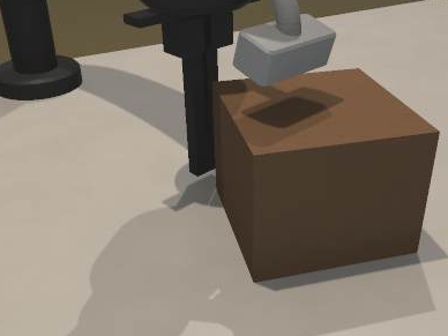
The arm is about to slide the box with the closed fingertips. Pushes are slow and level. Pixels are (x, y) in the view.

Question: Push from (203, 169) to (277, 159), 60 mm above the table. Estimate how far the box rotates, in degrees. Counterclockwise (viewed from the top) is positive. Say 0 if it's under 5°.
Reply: 11

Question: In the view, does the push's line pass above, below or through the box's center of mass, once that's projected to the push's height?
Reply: Below it

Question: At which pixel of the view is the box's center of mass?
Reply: (311, 164)

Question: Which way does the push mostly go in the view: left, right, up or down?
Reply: right
